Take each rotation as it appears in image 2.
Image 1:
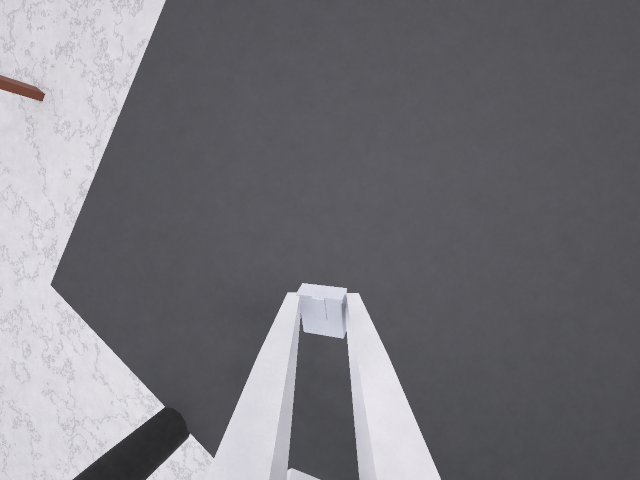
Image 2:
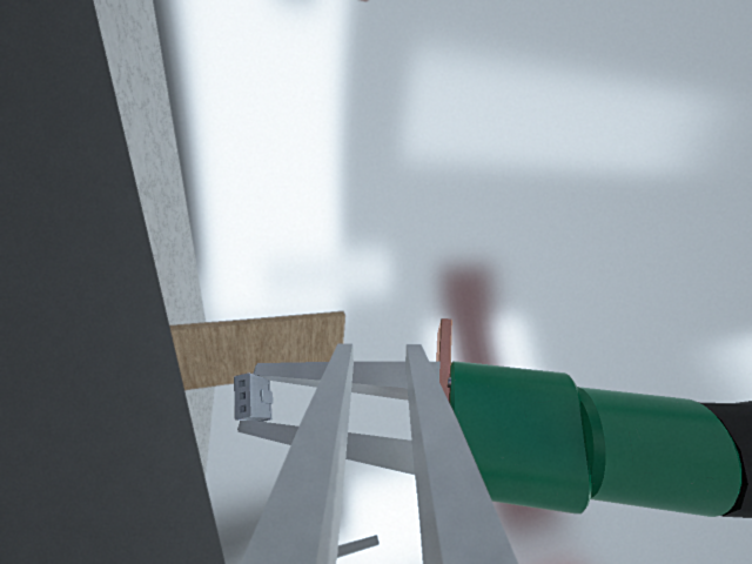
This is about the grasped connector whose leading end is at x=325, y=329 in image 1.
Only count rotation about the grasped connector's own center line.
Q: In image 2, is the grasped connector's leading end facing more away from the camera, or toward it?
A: Toward
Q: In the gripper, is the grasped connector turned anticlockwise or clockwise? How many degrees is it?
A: Anticlockwise, 18°
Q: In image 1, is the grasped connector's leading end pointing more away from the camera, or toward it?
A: Away
